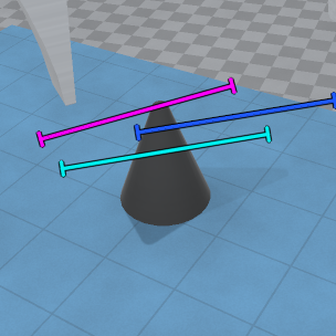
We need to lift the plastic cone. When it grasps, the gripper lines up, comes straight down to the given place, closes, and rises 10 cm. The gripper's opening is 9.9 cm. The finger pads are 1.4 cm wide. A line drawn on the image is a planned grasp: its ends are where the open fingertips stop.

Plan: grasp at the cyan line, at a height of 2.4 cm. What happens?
It's held firmly, and lifts cleanly.
